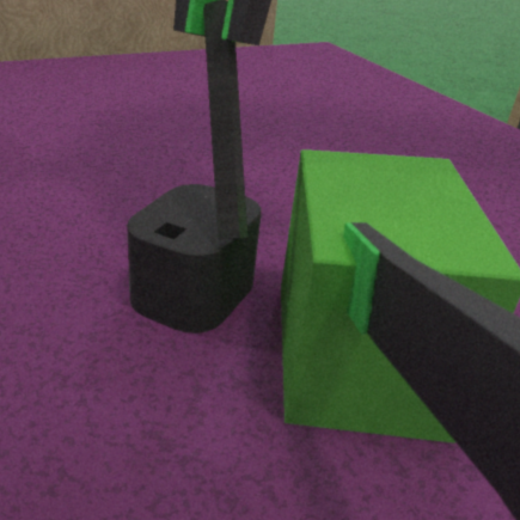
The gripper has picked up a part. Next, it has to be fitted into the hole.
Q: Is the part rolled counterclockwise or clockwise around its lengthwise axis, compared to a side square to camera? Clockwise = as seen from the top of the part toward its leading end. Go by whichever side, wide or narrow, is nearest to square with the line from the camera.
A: clockwise
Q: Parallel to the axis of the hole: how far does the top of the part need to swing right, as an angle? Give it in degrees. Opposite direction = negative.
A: +7
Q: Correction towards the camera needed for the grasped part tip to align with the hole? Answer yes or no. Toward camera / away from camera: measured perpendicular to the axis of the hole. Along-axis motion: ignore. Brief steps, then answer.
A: Leading end at [233, 238], hole at [170, 230]
Gap along the axis ≈ 3.6 mm
Pushed straight in, it lands at [232, 248]
Its miss has a component of 15.0 px towards the camera
Scale that way ≈ 1.59 px/mm
Offset = 15.0 / 1.59 = 9.4 mm
Answer: no
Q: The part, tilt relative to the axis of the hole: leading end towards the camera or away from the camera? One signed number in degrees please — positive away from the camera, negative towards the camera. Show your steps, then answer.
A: If it were straight, the part would be seen about 59° from end-on
It's seen about 90° from end-on
Its top leans 90 - 59 = 31° away from the camera, so its leading end points towards the camera
Answer: -31
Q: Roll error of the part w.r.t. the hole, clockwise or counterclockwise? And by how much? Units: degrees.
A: counterclockwise, 6 degrees
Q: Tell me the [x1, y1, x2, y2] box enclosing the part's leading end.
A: [218, 237, 247, 239]
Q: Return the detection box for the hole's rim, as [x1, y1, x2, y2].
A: [153, 221, 187, 239]
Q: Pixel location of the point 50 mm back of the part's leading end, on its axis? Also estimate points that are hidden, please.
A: [222, 78]
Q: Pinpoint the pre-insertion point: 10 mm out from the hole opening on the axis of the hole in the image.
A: [170, 203]
